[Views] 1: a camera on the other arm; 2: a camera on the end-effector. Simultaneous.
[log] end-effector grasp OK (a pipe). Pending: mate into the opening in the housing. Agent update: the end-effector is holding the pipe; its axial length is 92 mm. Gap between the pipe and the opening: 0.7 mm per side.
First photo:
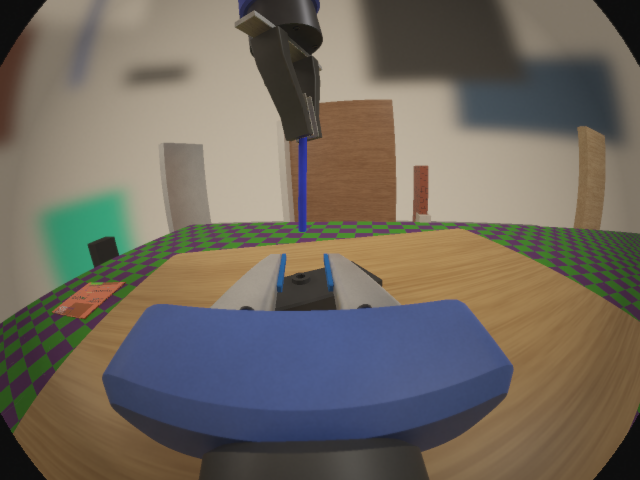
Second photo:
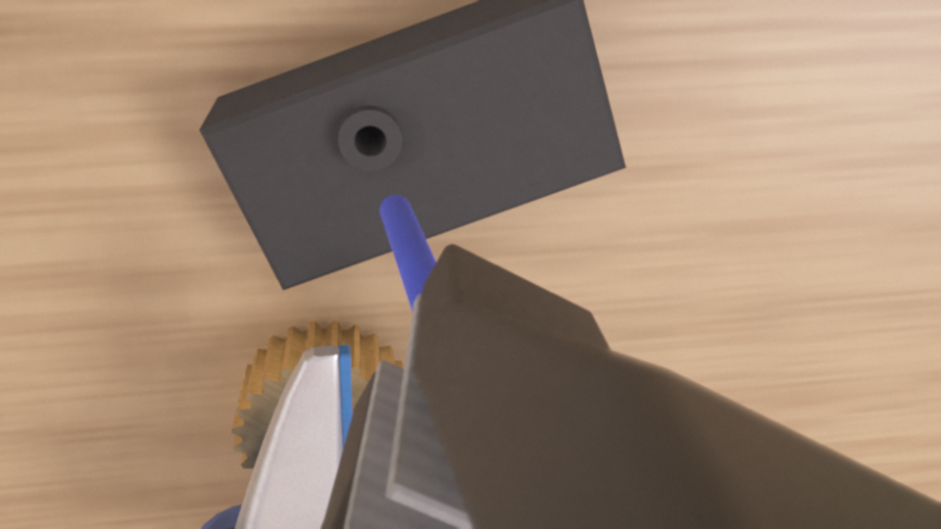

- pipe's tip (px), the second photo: x=395, y=209
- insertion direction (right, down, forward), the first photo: [0.05, 0.95, 0.30]
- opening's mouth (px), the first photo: x=300, y=276
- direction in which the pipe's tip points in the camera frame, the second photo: [-0.19, -0.34, 0.92]
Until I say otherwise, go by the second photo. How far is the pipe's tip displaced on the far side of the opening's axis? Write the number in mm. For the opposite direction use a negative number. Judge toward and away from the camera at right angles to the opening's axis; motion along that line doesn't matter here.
1.8
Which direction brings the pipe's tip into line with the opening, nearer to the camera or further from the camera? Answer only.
nearer
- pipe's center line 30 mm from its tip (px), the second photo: x=415, y=261
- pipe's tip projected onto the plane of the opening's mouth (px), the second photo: x=389, y=147
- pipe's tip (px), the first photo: x=302, y=231
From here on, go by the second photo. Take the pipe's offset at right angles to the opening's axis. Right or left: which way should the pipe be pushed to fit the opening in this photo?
It should be pushed to the left.
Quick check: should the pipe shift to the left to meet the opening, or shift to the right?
It should shift to the left.
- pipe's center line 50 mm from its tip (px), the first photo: x=302, y=162
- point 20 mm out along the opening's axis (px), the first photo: x=298, y=252
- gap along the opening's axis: 37.1 mm
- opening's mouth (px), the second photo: x=370, y=141
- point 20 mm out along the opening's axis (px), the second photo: x=371, y=171
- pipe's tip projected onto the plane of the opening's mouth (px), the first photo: x=306, y=276
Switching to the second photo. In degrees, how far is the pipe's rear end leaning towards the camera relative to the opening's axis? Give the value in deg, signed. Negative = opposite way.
7
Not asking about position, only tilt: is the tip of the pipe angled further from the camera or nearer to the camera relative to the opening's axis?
further
